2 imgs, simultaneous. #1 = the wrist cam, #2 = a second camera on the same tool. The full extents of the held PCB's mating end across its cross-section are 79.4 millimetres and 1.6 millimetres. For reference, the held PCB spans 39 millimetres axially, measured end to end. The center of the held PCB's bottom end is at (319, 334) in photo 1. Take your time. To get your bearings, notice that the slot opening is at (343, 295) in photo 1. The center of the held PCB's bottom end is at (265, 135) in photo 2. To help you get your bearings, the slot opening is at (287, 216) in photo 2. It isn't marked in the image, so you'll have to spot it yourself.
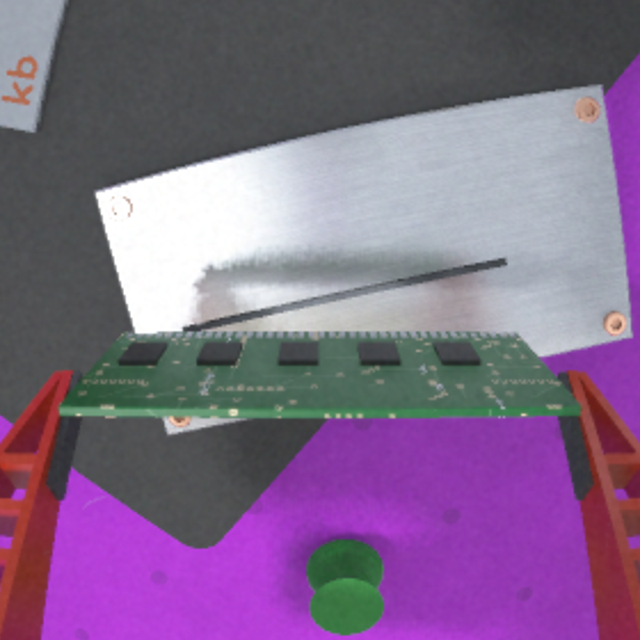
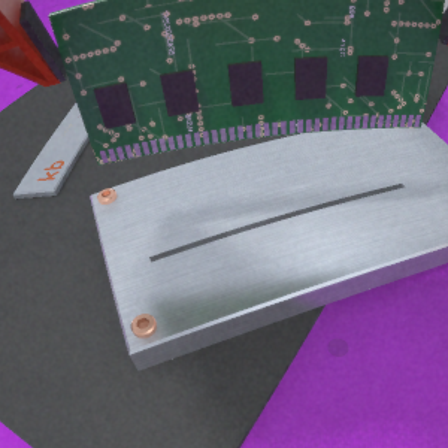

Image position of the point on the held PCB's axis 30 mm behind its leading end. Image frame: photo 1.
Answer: (319, 390)

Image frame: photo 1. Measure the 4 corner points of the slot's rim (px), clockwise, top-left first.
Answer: (186, 325), (500, 258), (501, 266), (188, 333)

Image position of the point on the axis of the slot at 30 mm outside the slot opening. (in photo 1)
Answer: (348, 331)

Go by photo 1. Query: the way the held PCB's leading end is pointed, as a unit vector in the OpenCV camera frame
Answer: [0.00, -0.33, 0.94]

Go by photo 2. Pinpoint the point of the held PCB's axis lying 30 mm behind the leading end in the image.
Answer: (258, 17)

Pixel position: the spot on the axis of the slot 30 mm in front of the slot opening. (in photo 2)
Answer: (287, 125)

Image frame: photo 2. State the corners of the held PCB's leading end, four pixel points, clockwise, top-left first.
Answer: (106, 160), (412, 124), (414, 128), (105, 164)

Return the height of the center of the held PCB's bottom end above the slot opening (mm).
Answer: 29 mm

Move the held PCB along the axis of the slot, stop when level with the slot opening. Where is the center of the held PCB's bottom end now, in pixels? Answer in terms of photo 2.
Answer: (268, 221)

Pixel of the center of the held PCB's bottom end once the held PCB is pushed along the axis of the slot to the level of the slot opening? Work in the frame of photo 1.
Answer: (319, 299)

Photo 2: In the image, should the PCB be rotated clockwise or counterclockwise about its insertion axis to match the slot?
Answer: counterclockwise

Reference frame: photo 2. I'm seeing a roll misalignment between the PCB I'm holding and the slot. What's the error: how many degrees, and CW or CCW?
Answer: 13° CW

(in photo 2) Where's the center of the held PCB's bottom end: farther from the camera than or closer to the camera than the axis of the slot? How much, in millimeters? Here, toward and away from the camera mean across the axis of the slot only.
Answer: Closer, 2 mm

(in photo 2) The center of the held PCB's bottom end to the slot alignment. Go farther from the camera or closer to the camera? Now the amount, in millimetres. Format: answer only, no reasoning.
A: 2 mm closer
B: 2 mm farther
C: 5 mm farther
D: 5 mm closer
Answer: B

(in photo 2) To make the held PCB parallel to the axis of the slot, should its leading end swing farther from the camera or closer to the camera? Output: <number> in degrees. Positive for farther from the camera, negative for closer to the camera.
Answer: 0

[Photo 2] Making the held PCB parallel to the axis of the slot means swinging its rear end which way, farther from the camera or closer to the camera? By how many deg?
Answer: 0°

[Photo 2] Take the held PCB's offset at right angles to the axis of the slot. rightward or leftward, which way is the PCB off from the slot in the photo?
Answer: leftward
